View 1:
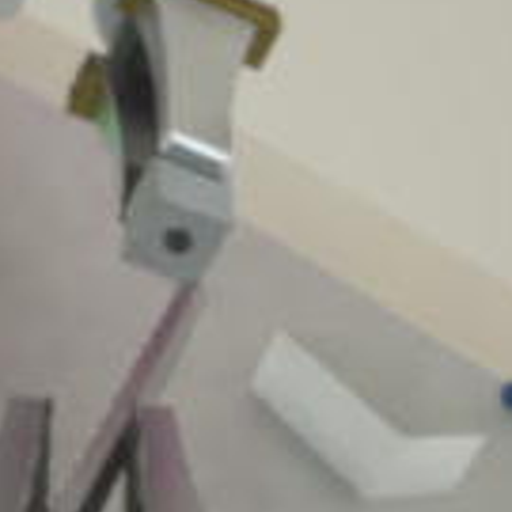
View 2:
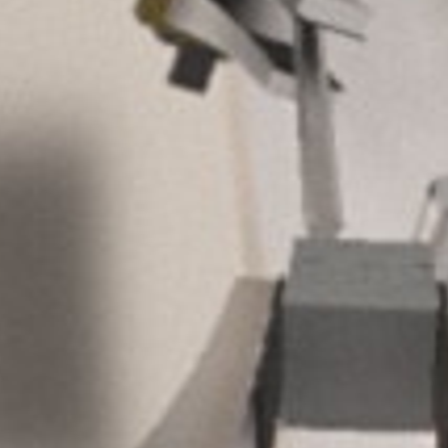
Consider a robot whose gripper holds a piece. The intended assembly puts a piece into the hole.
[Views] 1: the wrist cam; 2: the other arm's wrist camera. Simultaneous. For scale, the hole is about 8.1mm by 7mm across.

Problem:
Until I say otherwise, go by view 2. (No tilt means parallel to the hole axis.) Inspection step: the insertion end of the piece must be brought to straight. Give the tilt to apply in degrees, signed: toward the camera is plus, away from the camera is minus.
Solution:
17.0°
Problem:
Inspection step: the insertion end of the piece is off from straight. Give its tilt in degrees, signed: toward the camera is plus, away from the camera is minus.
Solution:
-17.0°
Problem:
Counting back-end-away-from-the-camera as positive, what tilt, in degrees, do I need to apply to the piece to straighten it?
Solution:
17.0 degrees
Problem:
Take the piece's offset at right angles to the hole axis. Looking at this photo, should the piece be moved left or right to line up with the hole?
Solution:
It should be moved right.
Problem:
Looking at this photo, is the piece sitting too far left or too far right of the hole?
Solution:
It's sitting too far left.
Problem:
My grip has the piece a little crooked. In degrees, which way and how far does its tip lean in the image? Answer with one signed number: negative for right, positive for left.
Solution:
-7.0°
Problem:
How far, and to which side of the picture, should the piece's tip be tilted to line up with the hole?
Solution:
7.0° to the left
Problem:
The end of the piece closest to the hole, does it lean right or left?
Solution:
It leans right.
